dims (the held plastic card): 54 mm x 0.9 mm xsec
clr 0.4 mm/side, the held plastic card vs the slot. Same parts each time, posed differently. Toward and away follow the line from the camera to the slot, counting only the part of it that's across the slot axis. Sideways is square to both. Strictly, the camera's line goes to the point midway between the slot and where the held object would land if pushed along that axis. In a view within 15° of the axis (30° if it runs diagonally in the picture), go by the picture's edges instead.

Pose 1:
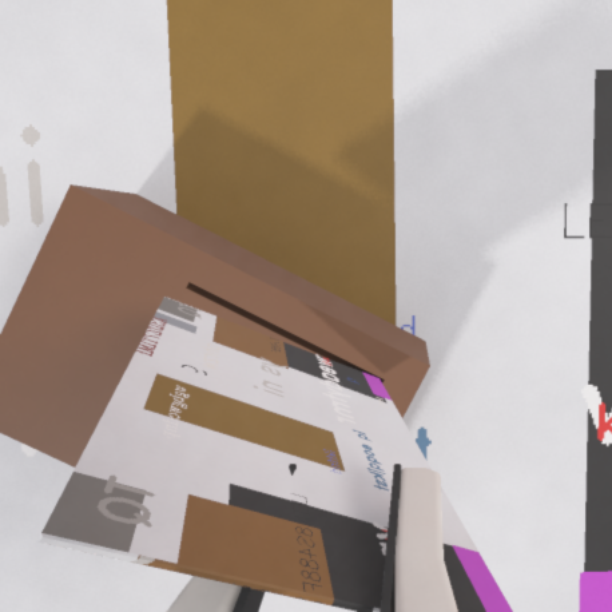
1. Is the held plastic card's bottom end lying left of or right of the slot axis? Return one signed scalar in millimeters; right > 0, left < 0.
0.0
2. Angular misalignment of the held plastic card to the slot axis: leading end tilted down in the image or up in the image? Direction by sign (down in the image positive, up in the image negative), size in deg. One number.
-8
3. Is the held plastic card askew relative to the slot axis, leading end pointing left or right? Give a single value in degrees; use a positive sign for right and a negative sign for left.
-15
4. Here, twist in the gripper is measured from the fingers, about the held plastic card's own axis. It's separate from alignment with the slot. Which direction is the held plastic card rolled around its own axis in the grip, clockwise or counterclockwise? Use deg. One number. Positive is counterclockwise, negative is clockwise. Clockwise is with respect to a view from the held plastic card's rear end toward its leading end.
-28
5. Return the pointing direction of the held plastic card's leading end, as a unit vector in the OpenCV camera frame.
[-0.29, -0.23, 0.93]

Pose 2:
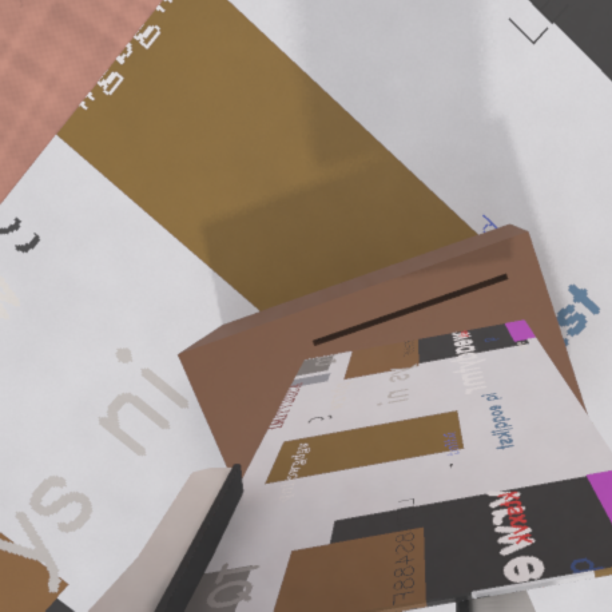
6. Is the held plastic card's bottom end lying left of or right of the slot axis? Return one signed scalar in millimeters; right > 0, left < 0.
1.6
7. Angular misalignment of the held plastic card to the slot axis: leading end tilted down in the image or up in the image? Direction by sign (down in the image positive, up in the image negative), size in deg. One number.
-4
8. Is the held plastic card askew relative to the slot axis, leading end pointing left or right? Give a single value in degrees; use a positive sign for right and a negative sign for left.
-1
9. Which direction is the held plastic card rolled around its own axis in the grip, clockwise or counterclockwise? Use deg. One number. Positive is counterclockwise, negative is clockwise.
10
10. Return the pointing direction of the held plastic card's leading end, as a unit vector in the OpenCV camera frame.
[-0.02, -0.23, 0.97]

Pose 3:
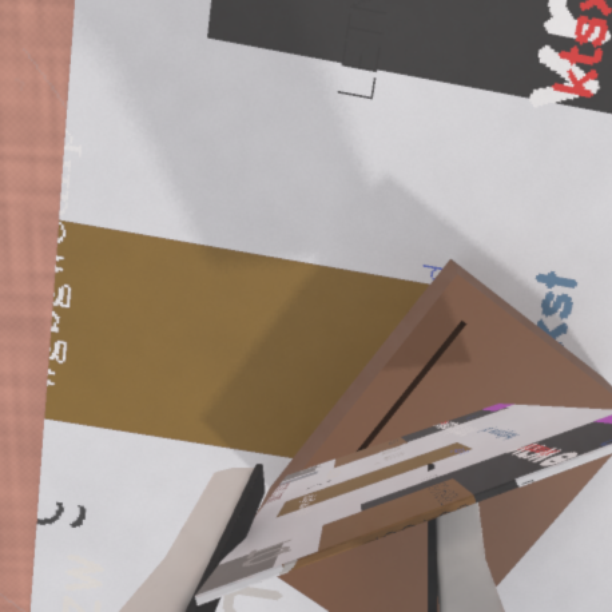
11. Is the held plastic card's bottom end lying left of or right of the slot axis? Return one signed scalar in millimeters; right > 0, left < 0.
-0.2
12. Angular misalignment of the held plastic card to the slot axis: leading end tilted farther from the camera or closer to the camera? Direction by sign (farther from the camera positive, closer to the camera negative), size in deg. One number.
20
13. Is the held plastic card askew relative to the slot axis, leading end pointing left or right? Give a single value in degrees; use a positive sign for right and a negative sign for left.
-5
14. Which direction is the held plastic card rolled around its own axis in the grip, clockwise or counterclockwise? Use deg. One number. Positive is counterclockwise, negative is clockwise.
18
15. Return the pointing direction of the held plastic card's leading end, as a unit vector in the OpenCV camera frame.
[-0.13, 0.17, 0.98]

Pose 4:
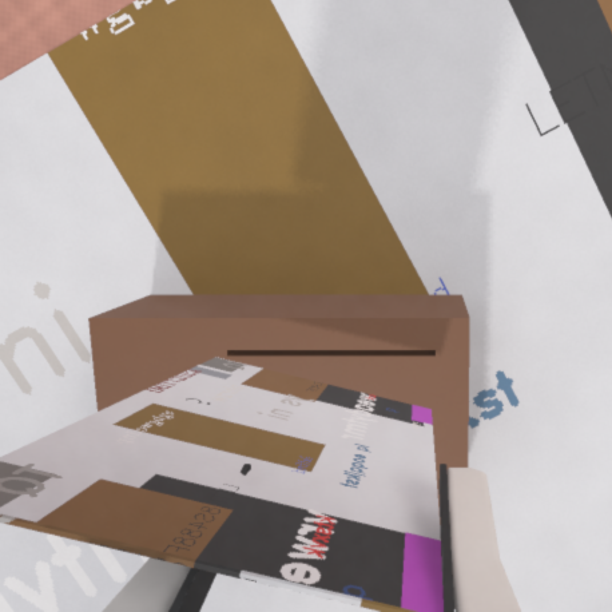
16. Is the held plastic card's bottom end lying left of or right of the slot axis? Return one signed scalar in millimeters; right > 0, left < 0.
2.2
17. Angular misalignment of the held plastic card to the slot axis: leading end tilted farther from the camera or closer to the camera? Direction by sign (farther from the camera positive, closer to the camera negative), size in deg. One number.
6
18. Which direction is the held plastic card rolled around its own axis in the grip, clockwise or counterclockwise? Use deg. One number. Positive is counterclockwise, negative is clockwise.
-14
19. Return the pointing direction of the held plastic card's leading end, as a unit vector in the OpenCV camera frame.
[-0.01, -0.05, 1.00]

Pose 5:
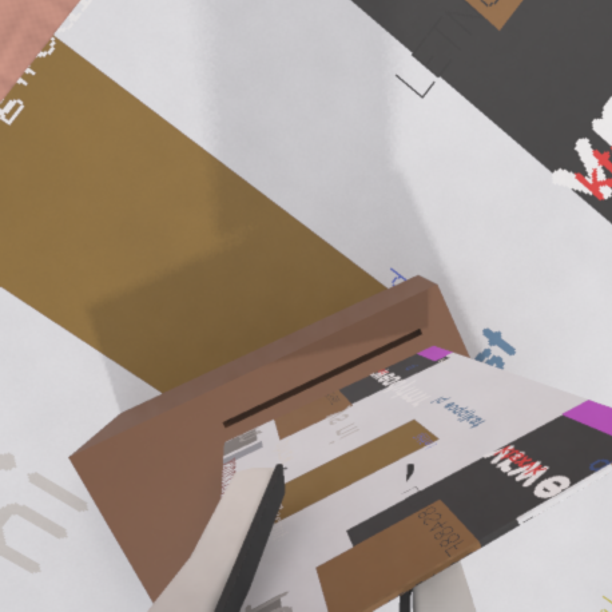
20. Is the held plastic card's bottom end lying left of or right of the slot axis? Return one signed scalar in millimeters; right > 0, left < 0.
2.7
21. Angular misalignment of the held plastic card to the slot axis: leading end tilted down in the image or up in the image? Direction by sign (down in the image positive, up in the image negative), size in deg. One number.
4
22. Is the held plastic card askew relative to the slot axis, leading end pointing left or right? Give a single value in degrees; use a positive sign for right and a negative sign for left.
-9
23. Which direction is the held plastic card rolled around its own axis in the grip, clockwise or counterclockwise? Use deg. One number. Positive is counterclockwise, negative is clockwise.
22
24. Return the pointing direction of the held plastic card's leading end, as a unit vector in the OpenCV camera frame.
[-0.31, -0.02, 0.95]

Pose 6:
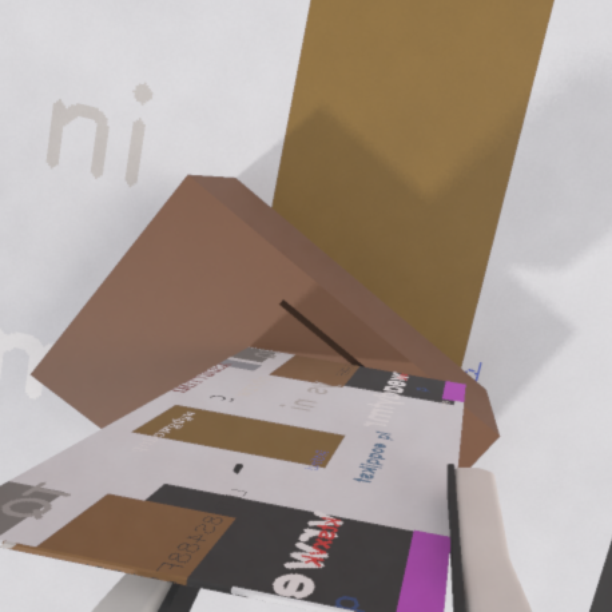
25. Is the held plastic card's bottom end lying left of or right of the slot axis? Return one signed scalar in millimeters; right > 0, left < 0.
-3.1
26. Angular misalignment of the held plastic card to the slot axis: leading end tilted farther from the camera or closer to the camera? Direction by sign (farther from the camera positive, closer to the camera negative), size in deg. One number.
1
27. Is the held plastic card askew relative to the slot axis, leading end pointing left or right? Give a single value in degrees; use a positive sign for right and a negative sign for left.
6
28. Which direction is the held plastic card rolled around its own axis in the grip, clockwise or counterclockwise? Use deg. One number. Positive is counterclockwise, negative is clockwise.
-9
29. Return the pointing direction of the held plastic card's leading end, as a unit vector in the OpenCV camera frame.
[0.09, -0.12, 0.99]

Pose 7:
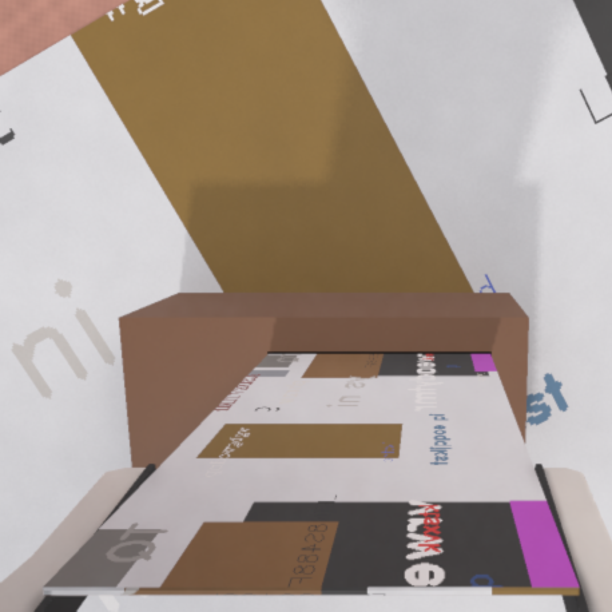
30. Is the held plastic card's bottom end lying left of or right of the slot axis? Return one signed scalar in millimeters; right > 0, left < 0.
0.0
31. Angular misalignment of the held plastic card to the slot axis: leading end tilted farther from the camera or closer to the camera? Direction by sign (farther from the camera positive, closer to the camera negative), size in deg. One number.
0
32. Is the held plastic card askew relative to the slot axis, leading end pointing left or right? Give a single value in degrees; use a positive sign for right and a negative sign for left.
0
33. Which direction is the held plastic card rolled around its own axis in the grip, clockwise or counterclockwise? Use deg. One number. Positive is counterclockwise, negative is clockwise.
0
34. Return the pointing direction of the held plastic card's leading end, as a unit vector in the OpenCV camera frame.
[0.00, -0.17, 0.99]

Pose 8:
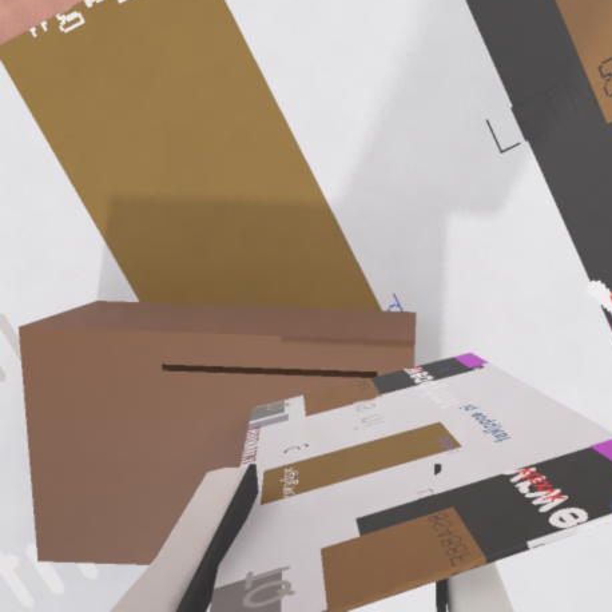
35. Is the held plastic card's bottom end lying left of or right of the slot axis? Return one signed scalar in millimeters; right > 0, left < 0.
21.7
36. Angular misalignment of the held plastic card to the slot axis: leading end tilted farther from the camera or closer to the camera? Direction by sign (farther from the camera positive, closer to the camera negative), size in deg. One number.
12
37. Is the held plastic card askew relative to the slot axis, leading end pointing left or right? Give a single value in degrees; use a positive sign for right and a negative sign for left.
-9
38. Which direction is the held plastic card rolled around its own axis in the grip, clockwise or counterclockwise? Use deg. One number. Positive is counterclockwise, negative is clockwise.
12
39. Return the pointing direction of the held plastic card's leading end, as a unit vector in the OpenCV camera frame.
[-0.23, -0.07, 0.97]
